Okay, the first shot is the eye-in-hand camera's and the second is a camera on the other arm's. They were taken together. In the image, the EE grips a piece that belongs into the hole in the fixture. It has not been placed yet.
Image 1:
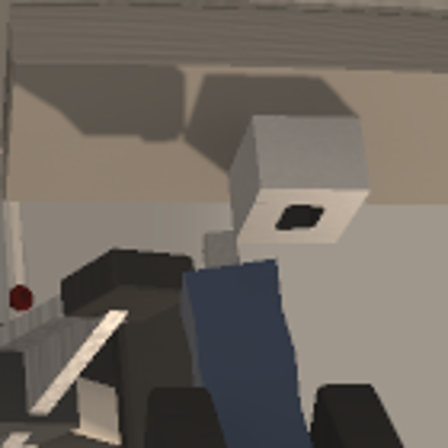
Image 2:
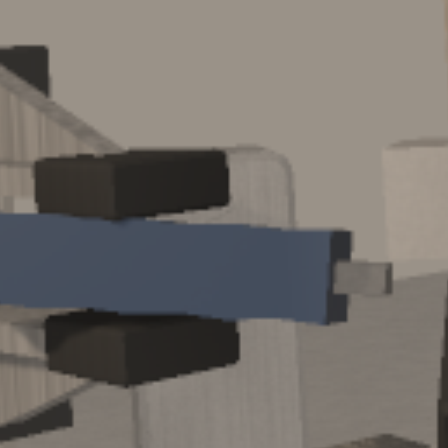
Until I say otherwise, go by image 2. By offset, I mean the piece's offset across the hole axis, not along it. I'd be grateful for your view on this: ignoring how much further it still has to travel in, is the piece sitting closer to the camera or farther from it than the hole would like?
closer
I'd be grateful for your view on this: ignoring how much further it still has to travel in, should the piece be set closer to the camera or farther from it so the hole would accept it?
farther
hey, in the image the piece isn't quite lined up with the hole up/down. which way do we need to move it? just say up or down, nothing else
up
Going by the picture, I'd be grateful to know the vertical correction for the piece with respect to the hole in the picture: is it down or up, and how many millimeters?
Up, 8.0 mm
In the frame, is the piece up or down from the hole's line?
It's down from the line in the frame.
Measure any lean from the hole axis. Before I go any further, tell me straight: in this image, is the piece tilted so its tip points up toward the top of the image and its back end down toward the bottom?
No
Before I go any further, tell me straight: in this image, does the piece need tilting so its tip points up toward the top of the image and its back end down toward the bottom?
Yes
